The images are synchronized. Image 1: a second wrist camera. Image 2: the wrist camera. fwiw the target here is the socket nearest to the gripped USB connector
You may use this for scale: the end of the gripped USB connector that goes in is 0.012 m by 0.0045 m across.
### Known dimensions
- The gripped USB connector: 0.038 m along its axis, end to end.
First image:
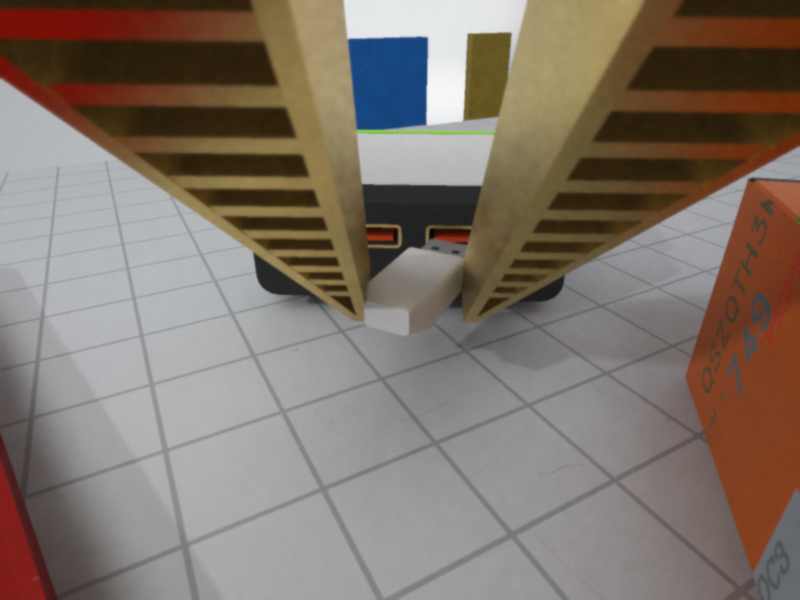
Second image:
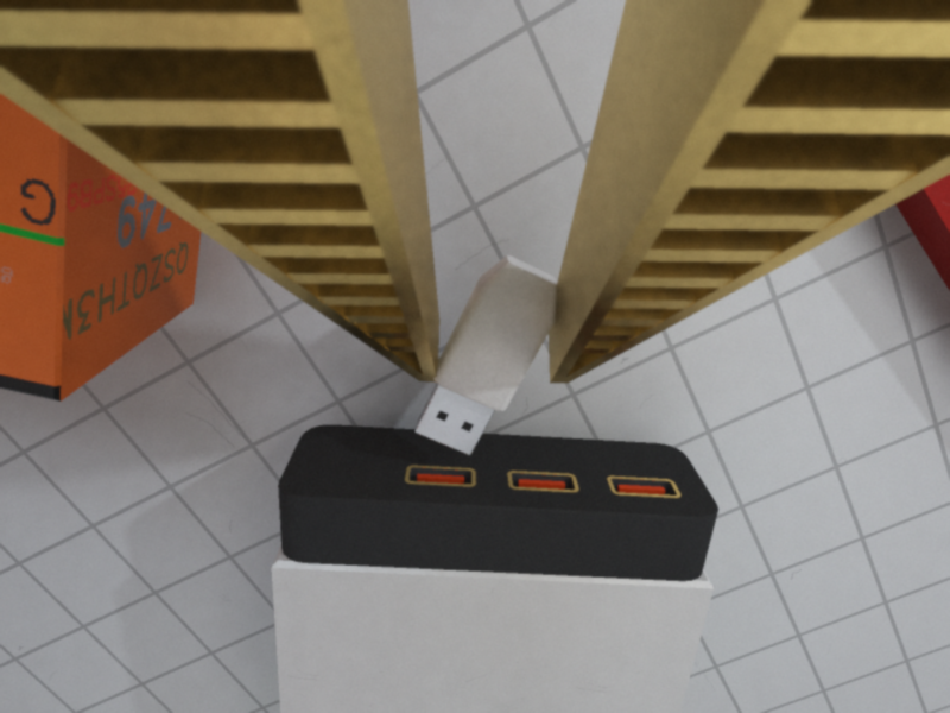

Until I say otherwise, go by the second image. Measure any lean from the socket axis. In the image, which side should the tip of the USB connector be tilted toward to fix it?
Right
